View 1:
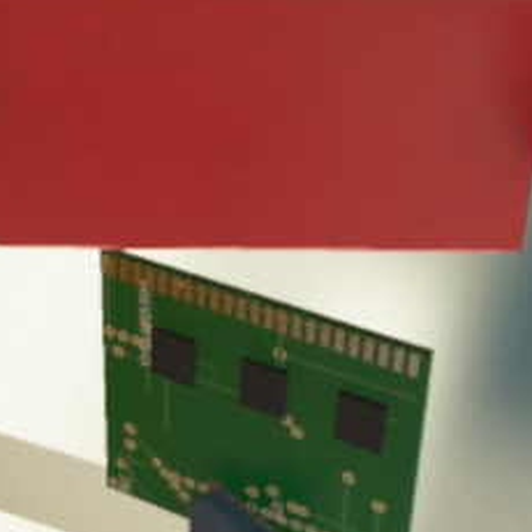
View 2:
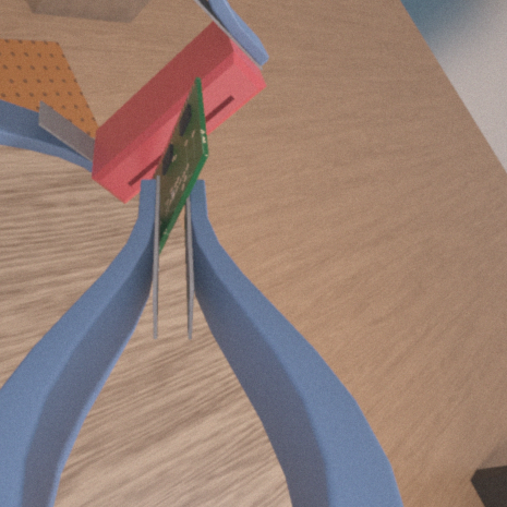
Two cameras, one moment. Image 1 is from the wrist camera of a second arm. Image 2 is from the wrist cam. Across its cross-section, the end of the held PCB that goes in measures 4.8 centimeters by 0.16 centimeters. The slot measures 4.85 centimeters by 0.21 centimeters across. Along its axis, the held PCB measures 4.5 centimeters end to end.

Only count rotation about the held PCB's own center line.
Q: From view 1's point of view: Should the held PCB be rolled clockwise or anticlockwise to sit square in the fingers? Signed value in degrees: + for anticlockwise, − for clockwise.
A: -21
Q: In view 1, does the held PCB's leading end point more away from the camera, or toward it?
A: toward
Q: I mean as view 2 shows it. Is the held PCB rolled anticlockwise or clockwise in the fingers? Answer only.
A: clockwise
